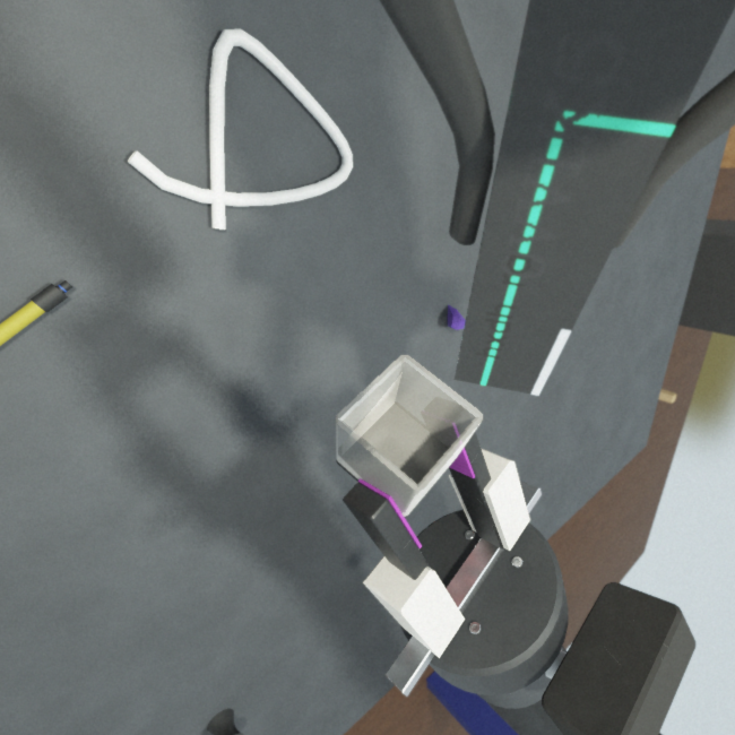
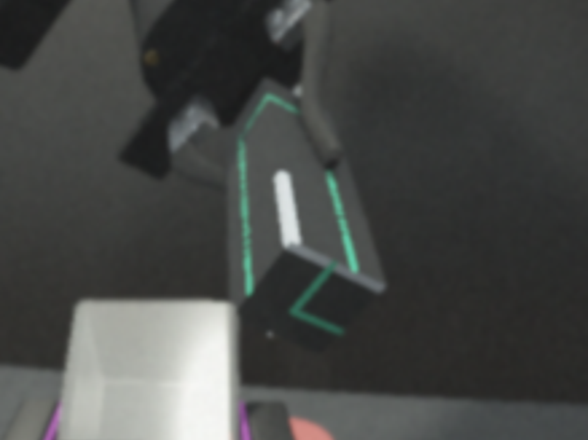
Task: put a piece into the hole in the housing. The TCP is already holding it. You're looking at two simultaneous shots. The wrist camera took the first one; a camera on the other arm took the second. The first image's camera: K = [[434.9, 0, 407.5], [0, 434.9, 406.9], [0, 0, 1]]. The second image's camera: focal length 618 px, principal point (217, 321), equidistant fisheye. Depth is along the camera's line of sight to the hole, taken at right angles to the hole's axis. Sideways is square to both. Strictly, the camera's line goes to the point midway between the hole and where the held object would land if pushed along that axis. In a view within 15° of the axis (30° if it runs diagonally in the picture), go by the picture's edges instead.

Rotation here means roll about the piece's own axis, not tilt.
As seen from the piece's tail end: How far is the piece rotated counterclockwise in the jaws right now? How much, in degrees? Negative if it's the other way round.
-11
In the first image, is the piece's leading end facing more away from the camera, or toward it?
Away
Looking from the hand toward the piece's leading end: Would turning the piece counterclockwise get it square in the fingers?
Yes
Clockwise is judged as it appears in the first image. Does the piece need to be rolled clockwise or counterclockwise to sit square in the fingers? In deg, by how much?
Counterclockwise, 11°
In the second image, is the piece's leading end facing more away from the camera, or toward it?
Toward
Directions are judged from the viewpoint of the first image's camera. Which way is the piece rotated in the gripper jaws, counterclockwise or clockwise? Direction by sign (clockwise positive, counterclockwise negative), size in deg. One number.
11
